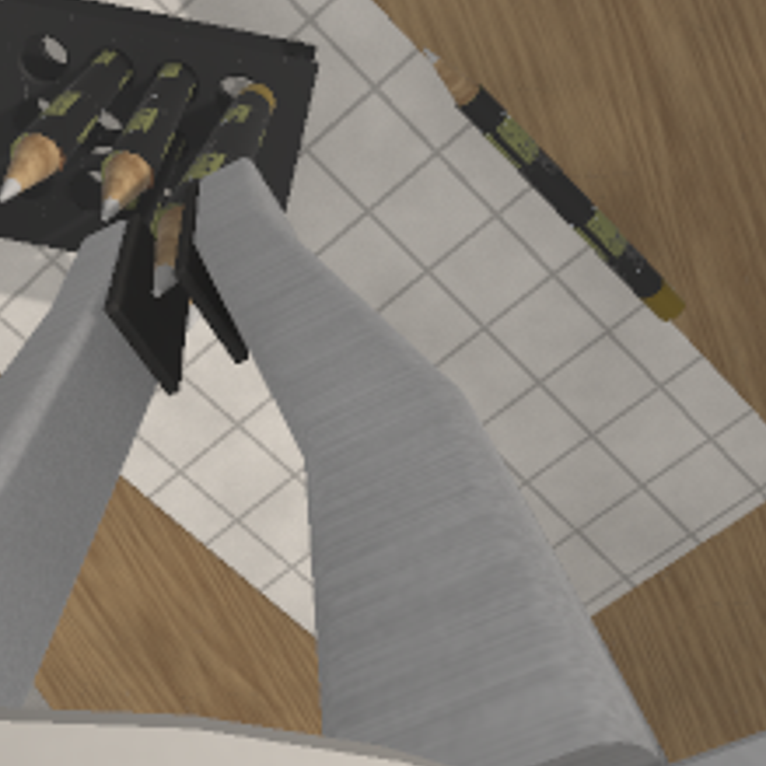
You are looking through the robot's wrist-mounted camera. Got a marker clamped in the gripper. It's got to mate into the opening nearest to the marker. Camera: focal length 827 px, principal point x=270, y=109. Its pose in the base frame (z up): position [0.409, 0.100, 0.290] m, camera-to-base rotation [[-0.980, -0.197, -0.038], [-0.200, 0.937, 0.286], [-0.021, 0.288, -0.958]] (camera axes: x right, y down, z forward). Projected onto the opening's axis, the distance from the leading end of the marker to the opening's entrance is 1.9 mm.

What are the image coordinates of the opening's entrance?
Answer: x=237, y=99
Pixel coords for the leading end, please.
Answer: x=255, y=101
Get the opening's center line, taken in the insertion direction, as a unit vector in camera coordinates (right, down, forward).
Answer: [0.02, -0.29, 0.96]
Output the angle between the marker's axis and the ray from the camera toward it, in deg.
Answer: 12°
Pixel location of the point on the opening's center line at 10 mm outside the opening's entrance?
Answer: x=235, y=108
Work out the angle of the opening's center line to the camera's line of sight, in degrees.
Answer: 16°
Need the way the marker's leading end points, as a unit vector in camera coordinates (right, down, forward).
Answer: [0.08, -0.20, 0.98]
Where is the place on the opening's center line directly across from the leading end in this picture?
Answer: x=236, y=100
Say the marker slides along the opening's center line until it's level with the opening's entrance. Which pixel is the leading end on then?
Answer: x=255, y=100
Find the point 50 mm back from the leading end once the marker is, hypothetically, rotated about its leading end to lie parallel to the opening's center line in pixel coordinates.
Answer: x=247, y=157
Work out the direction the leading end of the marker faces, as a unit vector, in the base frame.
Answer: [-0.08, 0.08, -0.99]
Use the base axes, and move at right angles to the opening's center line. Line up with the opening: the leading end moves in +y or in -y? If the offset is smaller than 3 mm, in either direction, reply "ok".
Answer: ok
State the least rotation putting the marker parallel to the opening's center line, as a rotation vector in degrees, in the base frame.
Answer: [-5, -4, 0]
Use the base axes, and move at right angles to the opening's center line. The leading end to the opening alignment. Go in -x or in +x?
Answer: +x
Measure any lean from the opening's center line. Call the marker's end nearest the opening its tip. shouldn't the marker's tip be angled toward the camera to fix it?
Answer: yes
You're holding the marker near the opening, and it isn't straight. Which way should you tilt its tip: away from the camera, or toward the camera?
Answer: toward
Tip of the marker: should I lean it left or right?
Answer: Left.
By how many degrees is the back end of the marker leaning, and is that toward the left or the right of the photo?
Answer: 4°, toward the left.
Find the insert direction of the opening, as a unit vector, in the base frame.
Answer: [0.00, 0.00, -1.00]
